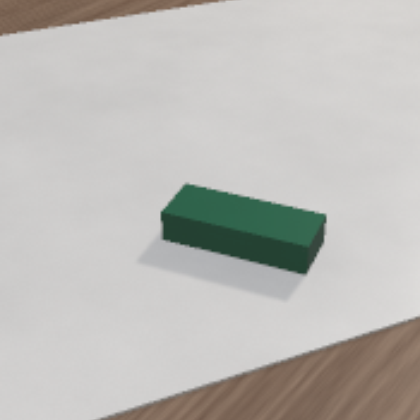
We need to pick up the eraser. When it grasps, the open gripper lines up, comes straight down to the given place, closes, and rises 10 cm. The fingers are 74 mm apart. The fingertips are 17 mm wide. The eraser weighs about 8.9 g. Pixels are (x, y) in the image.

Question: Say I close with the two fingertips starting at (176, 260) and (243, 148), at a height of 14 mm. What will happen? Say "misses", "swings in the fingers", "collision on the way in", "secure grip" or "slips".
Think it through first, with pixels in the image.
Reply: Way in: clear.
Between the pads: nothing. They close 3 mm short of it.
Answer: misses
